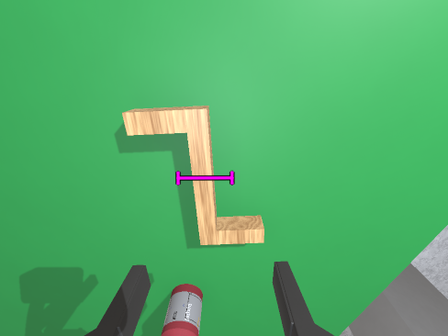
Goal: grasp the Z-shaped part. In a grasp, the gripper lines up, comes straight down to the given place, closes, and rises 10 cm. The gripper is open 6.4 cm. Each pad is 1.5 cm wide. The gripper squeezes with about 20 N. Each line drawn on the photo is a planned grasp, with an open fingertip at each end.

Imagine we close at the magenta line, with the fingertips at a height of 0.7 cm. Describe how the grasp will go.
It's held firmly, and lifts cleanly.
